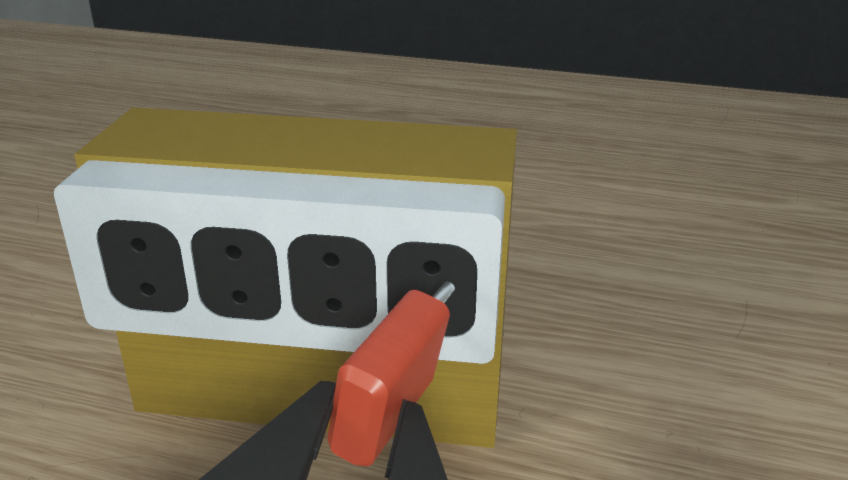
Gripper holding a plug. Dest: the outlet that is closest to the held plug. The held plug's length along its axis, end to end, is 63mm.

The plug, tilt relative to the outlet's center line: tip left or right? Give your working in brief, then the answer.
Tip at (443, 308)
50 mm back along its center line: (373, 396)
If it were straight, that would be at (423, 407)
The difference has a component of 51.8 px left
At about 3.44 px/mm, that's 51.8 / 3.44 = 15.1 mm
Its back end leans asin(15.1 / 50) = 18° that way, so its tip points right
=> Right

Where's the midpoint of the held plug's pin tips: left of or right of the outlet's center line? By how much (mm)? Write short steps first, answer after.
Tip at (443, 308), outlet at (431, 291)
Gap along the axis ≈ 6.3 mm
Pushed straight in, it lands at (445, 297)
Its miss has a component of 15.4 px right
Scale that way ≈ 2.87 px/mm
Offset = 15.4 / 2.87 = 5.4 mm
=> Right, 5.4 mm

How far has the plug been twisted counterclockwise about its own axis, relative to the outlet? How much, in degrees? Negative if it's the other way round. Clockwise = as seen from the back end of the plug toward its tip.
-11

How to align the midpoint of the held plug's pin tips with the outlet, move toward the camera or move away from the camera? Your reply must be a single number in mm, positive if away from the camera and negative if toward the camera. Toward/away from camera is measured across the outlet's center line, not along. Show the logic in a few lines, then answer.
Tip at (443, 308), outlet at (431, 291)
Gap along the axis ≈ 6.3 mm
Pushed straight in, it lands at (445, 297)
Its miss has a component of 3.2 px away from the camera
Scale that way ≈ 2.36 px/mm
Offset = 3.2 / 2.36 = 1.4 mm
=> -1.4

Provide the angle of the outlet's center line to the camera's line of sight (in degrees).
35°

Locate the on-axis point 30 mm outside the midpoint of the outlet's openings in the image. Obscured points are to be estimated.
(419, 343)

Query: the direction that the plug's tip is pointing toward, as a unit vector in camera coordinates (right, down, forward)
[0.43, -0.45, 0.78]
